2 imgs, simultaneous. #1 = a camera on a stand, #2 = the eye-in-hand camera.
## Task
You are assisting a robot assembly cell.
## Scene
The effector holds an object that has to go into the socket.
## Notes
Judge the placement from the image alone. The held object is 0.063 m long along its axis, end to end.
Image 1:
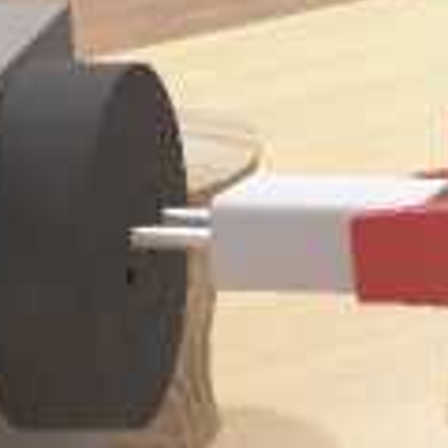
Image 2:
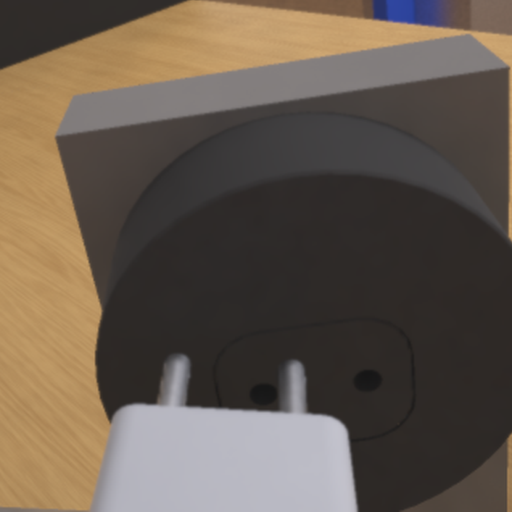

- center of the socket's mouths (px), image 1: (142, 262)
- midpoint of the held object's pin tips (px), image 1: (148, 228)
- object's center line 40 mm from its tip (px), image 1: (330, 233)
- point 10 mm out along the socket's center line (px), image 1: (187, 262)
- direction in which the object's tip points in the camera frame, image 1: [-0.99, -0.02, 0.13]
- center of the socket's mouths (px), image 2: (315, 387)
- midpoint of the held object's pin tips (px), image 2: (234, 364)
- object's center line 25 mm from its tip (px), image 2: (226, 495)
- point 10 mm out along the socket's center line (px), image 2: (324, 431)
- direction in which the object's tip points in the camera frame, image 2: [0.08, -0.41, 0.91]
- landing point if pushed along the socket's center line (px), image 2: (232, 340)
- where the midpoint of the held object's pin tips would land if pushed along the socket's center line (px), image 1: (120, 228)
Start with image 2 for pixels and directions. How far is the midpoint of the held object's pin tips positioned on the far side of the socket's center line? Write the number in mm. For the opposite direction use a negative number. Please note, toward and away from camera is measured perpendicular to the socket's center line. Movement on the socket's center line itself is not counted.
-12.7
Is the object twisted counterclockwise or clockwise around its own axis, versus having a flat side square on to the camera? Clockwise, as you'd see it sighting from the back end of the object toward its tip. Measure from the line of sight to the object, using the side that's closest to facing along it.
counterclockwise
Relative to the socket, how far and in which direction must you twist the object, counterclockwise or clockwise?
Twist it 9° counterclockwise.
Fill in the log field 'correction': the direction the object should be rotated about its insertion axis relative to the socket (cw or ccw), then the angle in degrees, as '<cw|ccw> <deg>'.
ccw 9
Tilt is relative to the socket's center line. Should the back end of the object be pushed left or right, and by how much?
Right, 5°
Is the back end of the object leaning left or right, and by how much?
Left, 5°
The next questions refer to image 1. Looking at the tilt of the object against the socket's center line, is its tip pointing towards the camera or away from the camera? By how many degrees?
away, 5°
